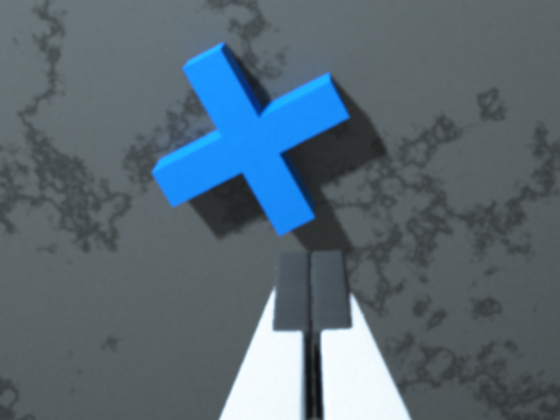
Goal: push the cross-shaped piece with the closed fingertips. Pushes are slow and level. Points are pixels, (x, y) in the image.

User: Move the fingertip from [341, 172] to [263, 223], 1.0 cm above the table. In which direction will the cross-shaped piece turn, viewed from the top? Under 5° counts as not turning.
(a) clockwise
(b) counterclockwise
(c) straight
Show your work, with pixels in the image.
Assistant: In the image, it goes mostly left.
The center of mass is at [252, 138].
The push's line passes below the center of mass.
Pushing left, below the center of mass, turns it clockwise.
Answer: a
